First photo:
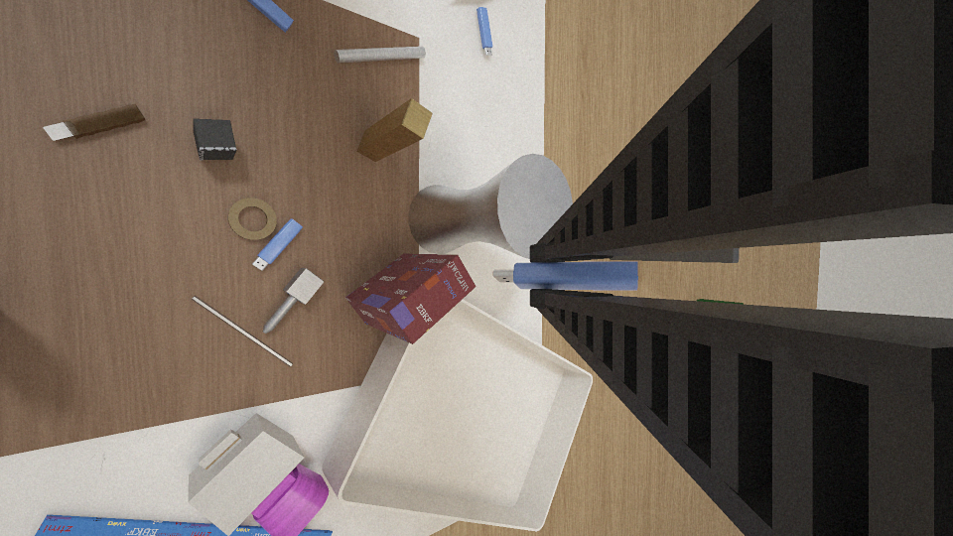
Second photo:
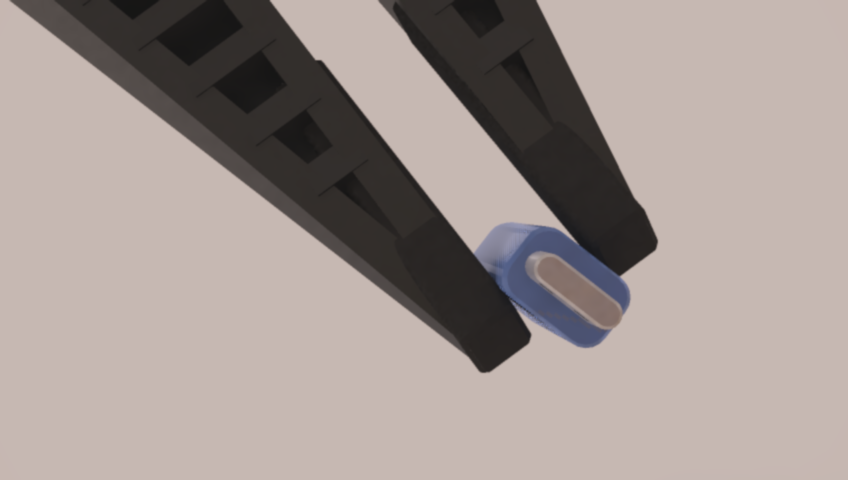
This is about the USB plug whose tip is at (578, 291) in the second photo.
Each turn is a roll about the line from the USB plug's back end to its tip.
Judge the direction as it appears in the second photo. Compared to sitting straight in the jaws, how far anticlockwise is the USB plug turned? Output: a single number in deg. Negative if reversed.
16

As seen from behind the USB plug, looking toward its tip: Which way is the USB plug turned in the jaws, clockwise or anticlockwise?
Clockwise

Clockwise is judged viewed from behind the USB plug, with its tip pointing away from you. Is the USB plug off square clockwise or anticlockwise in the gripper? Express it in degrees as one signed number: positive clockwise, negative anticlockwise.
16

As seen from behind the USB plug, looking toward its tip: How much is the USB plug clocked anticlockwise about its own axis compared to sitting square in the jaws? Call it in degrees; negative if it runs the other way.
-16
